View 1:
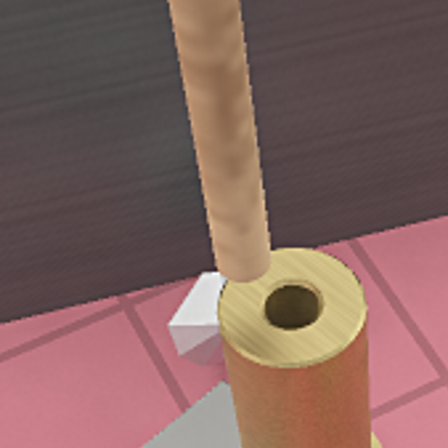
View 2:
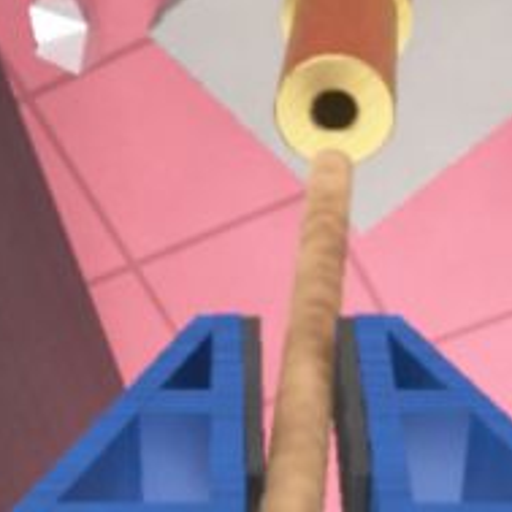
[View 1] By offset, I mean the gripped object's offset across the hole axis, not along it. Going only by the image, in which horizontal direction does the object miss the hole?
Leftward
